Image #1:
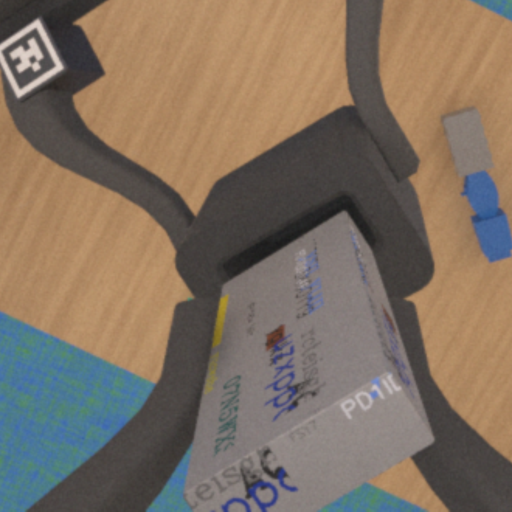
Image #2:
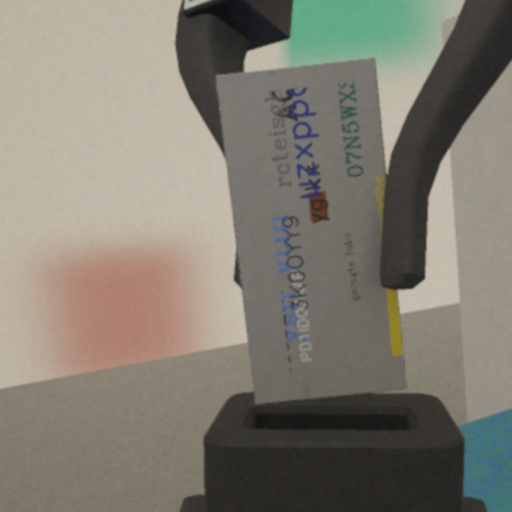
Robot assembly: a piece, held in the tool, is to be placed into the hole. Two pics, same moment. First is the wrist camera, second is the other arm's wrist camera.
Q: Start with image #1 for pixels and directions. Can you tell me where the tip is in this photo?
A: [297, 269]

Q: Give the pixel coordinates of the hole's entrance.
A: [298, 256]

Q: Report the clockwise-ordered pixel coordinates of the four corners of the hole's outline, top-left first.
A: [219, 266], [346, 193], [379, 245], [251, 315]

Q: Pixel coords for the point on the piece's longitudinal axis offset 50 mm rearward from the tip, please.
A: [304, 403]

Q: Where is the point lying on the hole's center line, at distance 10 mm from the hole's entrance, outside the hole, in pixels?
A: [294, 276]

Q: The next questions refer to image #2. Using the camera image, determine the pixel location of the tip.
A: [331, 389]

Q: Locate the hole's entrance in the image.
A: [331, 417]

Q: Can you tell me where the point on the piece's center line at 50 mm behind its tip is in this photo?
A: [304, 147]

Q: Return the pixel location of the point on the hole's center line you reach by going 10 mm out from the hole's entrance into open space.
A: [331, 370]

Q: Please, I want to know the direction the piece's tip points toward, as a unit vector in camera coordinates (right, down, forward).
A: [0.11, 0.99, 0.10]

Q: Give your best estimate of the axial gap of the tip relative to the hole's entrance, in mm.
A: 5.7 mm

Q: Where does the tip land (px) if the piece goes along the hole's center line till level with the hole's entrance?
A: [331, 416]

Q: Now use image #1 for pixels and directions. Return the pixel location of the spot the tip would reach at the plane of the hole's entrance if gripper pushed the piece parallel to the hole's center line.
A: [299, 257]

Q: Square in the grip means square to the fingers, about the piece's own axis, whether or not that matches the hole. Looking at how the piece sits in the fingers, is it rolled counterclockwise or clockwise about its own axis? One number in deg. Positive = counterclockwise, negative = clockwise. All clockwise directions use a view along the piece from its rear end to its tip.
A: 32

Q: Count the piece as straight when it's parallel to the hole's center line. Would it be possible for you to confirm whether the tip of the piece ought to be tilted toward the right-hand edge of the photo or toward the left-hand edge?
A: It ought to be tilted toward the right-hand edge.

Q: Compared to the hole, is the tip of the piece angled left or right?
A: Left.

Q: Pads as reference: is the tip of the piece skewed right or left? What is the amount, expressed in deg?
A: left, 1 deg

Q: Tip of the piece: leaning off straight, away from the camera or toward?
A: Away

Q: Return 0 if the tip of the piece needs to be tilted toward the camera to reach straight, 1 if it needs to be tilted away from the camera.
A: 0

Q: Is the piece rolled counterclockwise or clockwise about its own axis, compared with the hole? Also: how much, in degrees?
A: 0 deg
